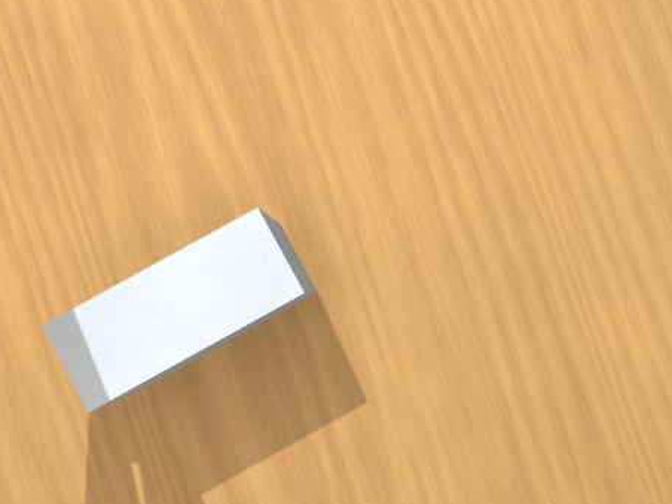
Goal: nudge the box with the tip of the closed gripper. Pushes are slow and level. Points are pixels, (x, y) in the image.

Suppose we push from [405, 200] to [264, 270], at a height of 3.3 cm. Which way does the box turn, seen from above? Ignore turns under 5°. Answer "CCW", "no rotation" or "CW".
no rotation
